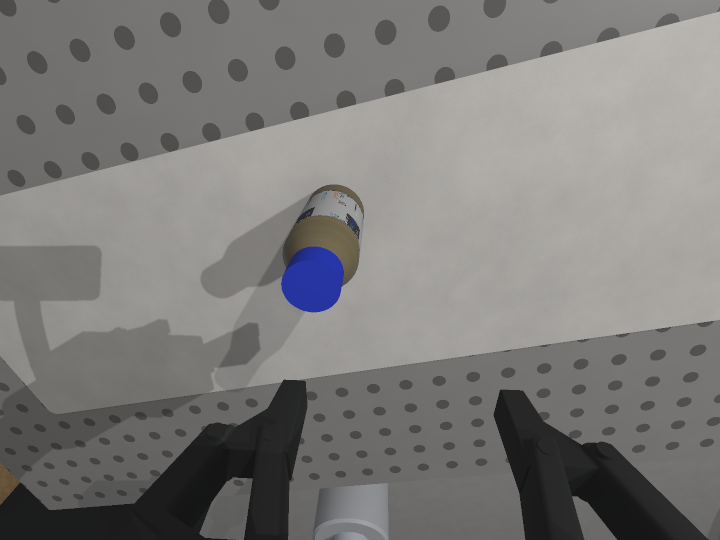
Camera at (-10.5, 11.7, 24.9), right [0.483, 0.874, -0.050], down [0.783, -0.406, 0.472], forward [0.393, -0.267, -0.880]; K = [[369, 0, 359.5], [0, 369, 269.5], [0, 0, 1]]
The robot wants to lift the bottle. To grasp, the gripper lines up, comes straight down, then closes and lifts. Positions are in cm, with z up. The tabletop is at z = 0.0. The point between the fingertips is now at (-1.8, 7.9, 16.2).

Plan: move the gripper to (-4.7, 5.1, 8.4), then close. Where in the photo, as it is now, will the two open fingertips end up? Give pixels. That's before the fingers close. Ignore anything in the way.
(256, 256) and (379, 260)

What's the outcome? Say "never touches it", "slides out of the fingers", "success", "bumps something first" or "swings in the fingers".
success
